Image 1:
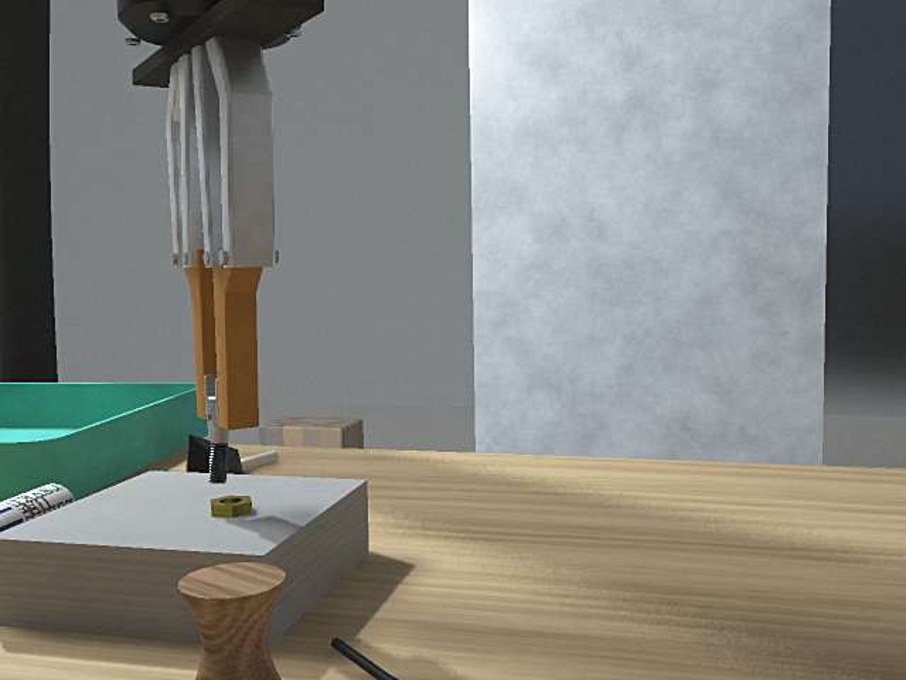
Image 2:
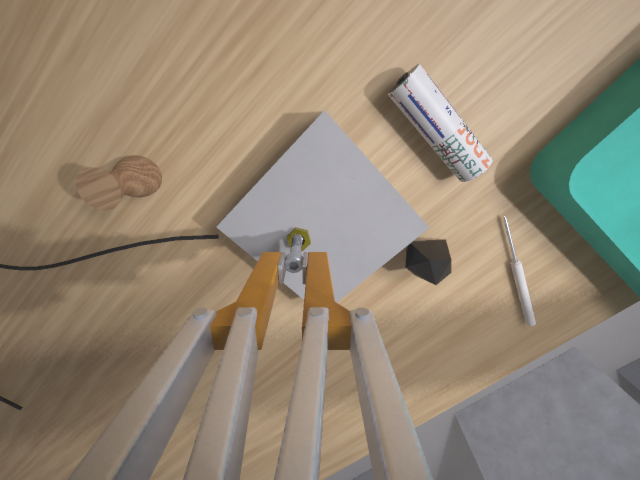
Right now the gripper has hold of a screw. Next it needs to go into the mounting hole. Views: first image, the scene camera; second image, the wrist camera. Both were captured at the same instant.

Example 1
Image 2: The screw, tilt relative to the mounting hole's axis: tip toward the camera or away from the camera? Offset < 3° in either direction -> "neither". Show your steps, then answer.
If it were straight, the screw would be seen about 23° from end-on
It's seen about 28° from end-on
Its rear end leans 28 - 23 = 5° away from the camera, so its tip points toward the camera
Answer: toward

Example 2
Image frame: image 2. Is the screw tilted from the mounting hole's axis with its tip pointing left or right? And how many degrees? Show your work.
Tip at [297, 238]
20 mm back along its center line: [294, 256]
If it were straight, that would be at [294, 253]
The difference has a component of 0.7 px right
At about 1.96 px/mm, that's 0.7 / 1.96 = 0.4 mm
Its rear end leans asin(0.4 / 20) = 1° that way, so its tip points left
Answer: left, 1°

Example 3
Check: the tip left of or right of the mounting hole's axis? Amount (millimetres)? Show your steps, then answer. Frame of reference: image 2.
Tip at [297, 238], mounting hole at [298, 240]
Gap along the axis ≈ 6.8 mm
Pushed straight in, it lands at [298, 234]
Its miss has a component of 1.6 px left
Scale that way ≈ 1.67 px/mm
Offset = 1.6 / 1.67 = 1.0 mm
Answer: left, 1.0 mm

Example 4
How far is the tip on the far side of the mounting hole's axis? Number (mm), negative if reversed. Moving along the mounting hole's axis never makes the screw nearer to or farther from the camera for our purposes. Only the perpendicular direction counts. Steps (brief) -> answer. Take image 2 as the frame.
Image 2: tip at [297, 238], mounting hole at [298, 240]
Image 1: tip at [217, 482], mounting hole at [230, 500]
Let g be the gap along the axis, d the offset away from image 2's camera, and s the offset to the right in image 2
s ≈ -1.0 mm
In image 2 it looks -1.1 mm out along the axis: 0.4 g + 0.92 d + 0.01 s = -1.1
In image 1 it looks 6.2 mm out along the axis: 0.97 g + 0.03 d + 0.24 s = 6.2
Solving: g = 6.8 mm, d = -4.1 mm
Answer: -4.1
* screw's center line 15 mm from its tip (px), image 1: [219, 437]
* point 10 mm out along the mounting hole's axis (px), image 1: [229, 471]
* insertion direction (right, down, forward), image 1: [0.02, 1.00, 0.09]
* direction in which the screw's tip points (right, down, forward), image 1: [-0.06, 1.00, 0.04]
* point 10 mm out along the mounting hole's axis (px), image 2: [297, 247]
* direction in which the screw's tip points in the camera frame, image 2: [0.00, -0.47, 0.88]
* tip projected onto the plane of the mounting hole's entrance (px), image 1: [218, 502]

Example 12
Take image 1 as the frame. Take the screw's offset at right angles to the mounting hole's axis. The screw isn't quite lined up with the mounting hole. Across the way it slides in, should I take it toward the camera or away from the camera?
away
